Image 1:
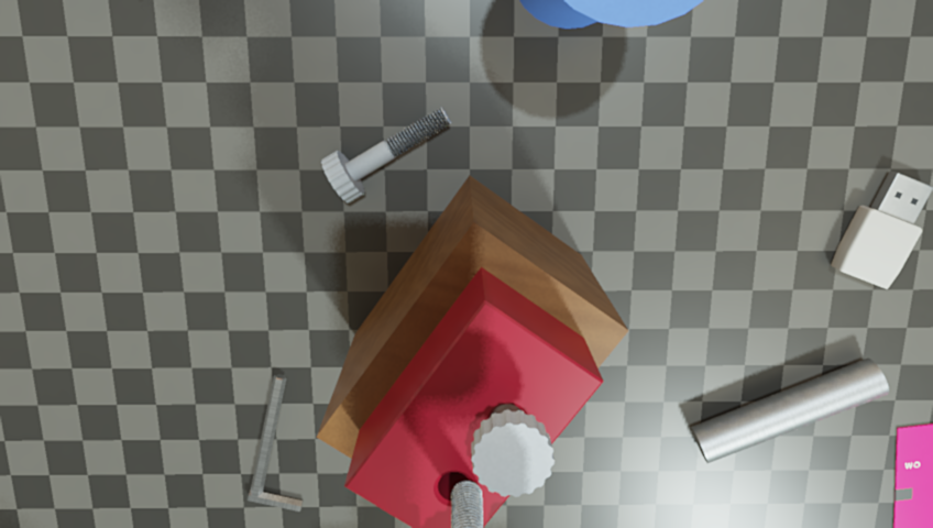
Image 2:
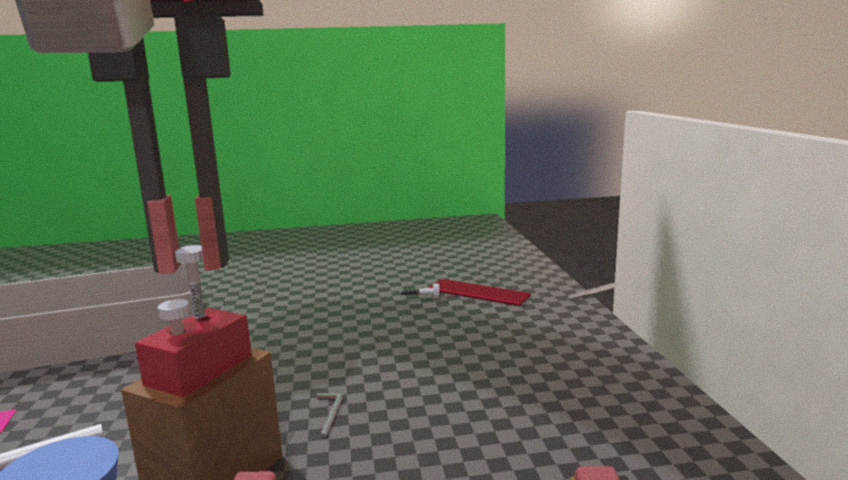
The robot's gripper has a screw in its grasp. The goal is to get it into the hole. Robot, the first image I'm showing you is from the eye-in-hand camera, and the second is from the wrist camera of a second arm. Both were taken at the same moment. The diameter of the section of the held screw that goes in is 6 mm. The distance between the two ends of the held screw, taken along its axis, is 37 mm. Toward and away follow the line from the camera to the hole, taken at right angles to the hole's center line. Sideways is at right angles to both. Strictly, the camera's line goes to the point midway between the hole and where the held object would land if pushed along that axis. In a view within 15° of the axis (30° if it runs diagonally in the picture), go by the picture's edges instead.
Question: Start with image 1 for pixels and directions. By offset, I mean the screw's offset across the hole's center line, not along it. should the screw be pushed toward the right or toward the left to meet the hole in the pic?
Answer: toward the left
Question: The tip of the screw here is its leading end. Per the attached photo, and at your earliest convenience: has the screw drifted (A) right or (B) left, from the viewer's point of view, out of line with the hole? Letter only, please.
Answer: A
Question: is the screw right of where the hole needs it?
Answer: yes
